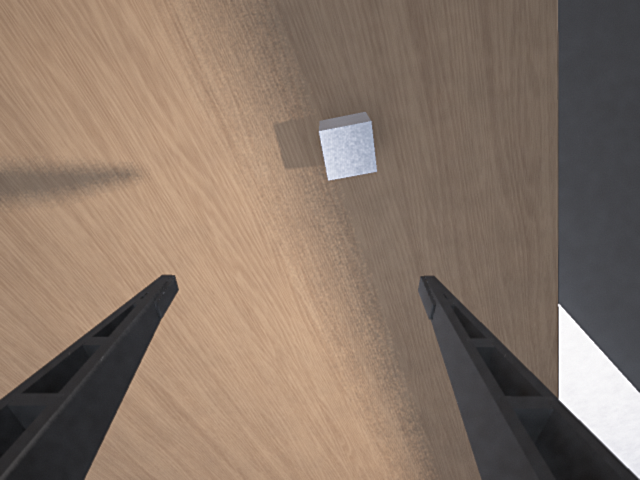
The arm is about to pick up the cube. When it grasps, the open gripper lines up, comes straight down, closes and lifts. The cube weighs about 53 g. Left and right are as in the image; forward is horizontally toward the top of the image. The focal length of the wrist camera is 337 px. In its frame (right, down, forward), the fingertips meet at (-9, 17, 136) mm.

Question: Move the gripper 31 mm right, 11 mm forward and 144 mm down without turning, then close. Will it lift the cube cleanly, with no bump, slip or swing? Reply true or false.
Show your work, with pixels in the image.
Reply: Open fingertips: (286, 154) and (415, 154)
Their height above the table: 43 mm
Way in: clear.
Between the pads: nothing. They close 4 mm short of it.
Answer: false
